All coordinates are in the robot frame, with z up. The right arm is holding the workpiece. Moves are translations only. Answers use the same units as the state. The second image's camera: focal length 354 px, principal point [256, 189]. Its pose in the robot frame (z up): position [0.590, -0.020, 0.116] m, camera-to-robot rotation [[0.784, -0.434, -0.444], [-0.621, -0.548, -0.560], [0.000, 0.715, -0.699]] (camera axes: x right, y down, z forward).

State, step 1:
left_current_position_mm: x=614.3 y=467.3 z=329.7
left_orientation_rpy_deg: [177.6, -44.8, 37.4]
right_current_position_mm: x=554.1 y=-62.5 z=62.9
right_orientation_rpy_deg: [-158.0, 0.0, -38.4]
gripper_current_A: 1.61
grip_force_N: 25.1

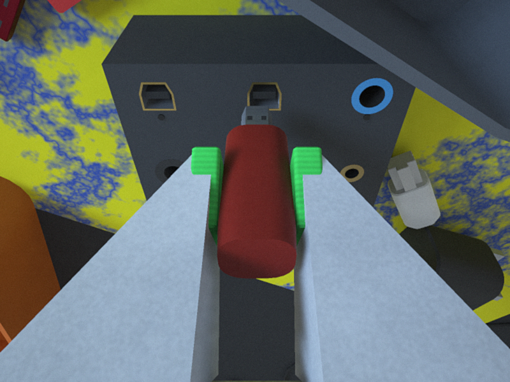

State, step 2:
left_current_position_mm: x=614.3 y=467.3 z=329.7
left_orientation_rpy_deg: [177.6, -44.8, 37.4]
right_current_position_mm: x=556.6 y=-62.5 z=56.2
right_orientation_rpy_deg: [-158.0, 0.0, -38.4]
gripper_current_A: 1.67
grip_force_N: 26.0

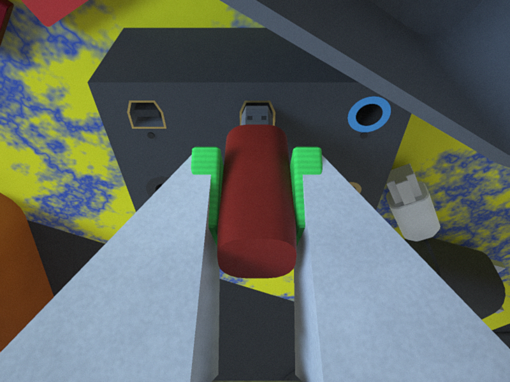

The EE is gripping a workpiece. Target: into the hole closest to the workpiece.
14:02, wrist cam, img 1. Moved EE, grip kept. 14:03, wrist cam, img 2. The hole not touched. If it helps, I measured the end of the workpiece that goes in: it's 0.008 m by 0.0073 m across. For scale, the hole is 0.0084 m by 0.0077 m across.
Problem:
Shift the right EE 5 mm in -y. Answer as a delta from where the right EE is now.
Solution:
x=0.0 y=-5.0 z=0.0
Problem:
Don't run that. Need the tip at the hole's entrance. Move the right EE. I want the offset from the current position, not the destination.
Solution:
x=0.1 y=-0.2 z=-1.2
